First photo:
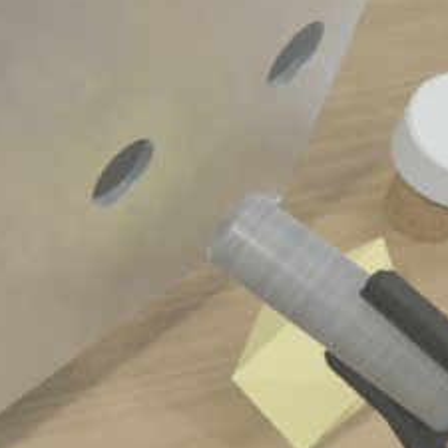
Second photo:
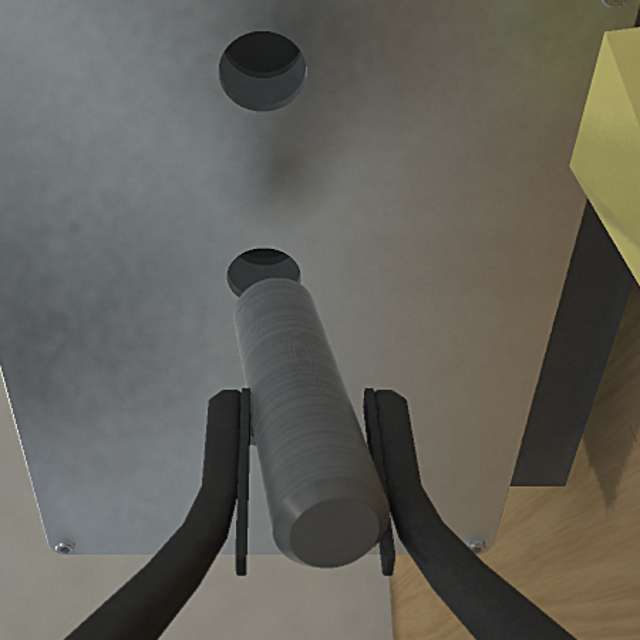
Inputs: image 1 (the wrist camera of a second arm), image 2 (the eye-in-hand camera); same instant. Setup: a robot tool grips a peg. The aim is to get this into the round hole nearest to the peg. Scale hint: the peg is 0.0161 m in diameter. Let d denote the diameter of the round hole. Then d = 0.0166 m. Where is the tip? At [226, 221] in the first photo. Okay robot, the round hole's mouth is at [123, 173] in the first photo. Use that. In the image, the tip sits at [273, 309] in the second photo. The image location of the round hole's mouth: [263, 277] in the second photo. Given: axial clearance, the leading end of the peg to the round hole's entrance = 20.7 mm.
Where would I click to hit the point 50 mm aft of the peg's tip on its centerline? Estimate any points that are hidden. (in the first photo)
[434, 376]

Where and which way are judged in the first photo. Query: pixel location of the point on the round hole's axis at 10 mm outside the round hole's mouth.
[157, 205]

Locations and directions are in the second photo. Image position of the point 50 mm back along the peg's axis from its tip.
[321, 486]

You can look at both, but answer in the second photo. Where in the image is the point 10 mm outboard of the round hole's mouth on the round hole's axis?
[263, 307]

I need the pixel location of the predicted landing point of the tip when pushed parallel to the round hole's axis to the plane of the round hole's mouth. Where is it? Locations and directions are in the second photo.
[273, 244]

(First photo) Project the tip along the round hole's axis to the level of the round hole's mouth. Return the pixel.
[155, 157]

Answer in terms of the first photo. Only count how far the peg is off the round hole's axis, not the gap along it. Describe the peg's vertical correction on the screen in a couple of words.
Move it down

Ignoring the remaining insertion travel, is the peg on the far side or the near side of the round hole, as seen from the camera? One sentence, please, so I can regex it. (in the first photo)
It is on the far side.

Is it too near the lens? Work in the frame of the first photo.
No

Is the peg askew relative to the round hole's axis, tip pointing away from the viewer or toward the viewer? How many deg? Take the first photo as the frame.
toward, 13.2°

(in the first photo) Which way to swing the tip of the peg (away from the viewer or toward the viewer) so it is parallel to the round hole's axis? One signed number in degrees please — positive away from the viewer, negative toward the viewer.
13.2

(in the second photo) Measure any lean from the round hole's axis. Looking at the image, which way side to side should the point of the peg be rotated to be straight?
Right

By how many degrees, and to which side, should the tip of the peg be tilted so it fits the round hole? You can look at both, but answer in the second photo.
7.7° to the right
